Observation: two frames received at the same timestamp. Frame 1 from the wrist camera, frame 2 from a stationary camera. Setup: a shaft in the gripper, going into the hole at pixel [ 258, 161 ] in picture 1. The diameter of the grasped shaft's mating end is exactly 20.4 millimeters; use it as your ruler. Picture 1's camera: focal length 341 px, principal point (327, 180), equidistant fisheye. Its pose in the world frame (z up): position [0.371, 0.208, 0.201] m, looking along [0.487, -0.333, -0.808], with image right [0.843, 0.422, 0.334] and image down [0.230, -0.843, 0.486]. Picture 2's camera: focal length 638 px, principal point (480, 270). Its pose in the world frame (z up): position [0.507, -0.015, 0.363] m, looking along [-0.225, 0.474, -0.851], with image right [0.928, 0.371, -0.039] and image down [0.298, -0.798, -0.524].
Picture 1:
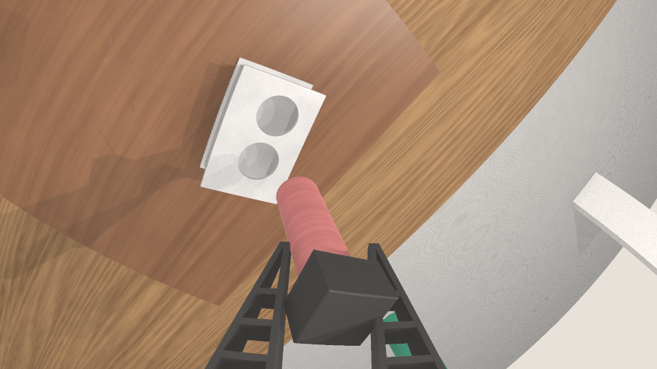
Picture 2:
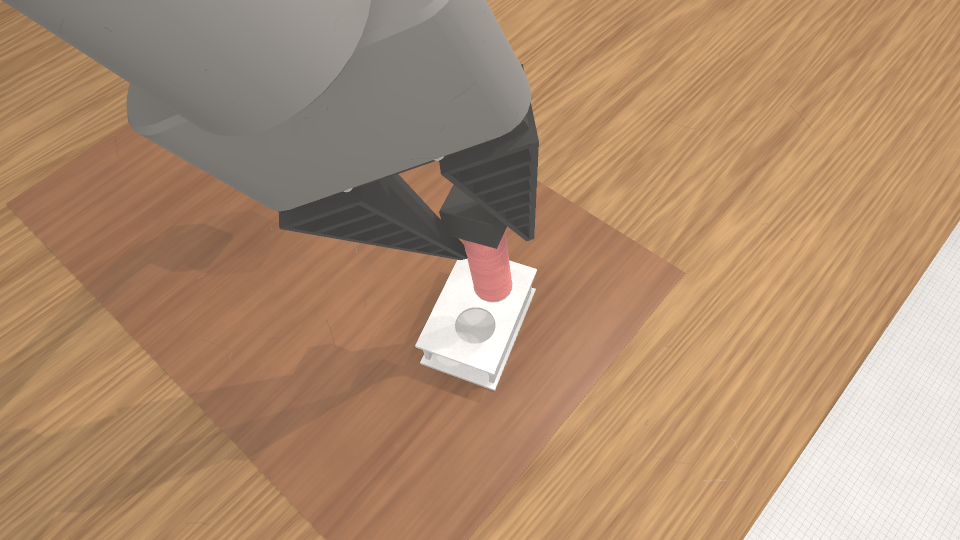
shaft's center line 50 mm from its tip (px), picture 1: (324, 267)

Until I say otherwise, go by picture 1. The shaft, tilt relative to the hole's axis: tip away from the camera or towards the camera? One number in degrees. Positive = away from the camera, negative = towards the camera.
+2

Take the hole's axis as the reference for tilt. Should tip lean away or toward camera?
toward
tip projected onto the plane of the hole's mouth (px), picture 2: (494, 321)
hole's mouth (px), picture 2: (475, 325)
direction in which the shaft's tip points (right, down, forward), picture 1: [-0.27, -0.48, 0.83]
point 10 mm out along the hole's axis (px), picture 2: (474, 317)
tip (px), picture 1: (297, 195)

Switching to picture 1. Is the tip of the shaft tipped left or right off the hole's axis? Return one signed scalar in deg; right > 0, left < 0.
+4

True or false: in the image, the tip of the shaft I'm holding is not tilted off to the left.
True
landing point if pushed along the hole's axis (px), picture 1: (278, 156)
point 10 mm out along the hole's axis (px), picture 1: (261, 169)
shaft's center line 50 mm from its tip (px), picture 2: (483, 230)
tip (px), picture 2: (493, 285)
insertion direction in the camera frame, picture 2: [0.04, 0.52, 0.85]
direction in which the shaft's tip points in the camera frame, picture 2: [0.11, 0.53, 0.84]
